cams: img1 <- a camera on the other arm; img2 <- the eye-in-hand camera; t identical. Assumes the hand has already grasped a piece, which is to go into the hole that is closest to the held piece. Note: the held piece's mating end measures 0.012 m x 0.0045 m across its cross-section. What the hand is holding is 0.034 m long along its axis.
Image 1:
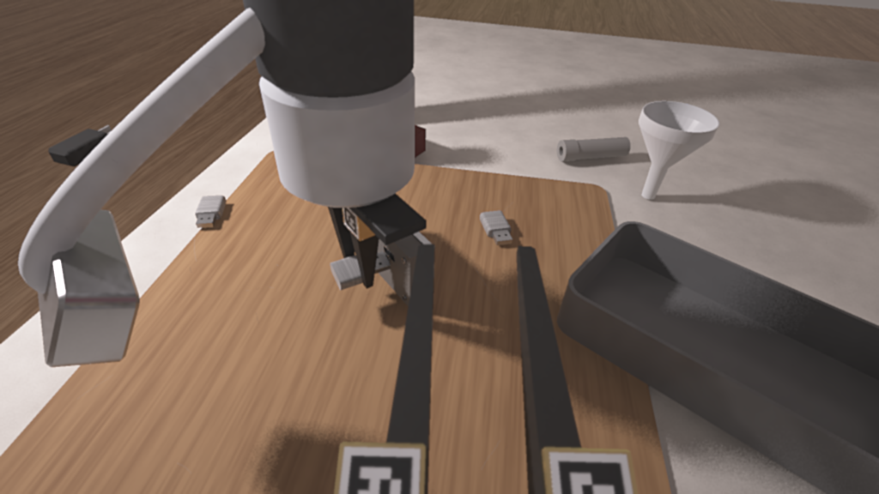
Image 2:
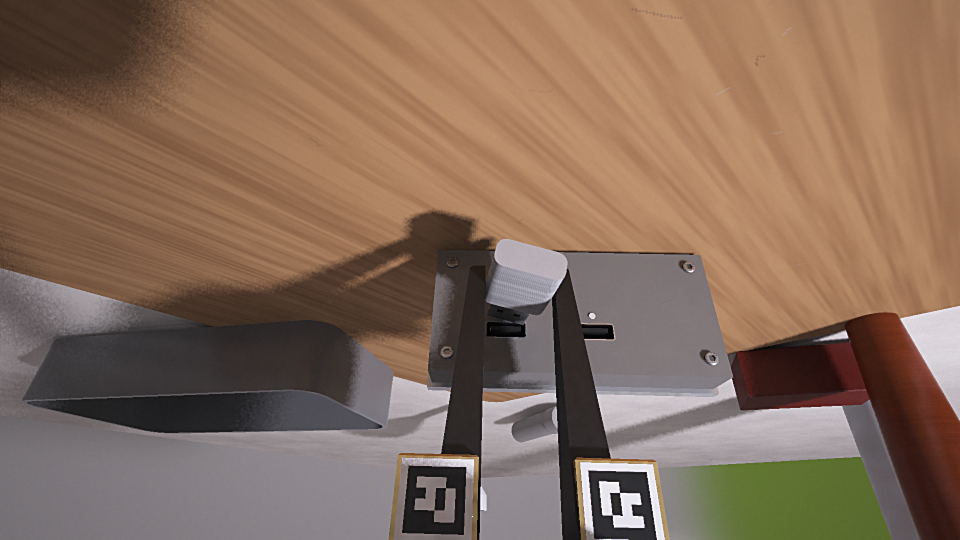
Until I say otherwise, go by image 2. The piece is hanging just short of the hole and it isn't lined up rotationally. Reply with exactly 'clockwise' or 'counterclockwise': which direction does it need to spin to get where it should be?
counterclockwise

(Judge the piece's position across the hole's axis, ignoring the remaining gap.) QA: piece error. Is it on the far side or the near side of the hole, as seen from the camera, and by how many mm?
Far side, 5 mm

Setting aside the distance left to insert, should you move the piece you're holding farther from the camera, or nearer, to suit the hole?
Nearer

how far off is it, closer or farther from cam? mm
farther, 5 mm

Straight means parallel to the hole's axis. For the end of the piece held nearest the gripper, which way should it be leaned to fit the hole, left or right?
left

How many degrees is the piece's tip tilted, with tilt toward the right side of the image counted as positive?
-7.7°

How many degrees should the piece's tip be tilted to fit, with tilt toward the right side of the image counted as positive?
7.7°

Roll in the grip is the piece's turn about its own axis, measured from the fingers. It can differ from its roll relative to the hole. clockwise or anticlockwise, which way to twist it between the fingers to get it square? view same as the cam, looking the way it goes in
anticlockwise

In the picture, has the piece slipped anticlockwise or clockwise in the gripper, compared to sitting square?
clockwise
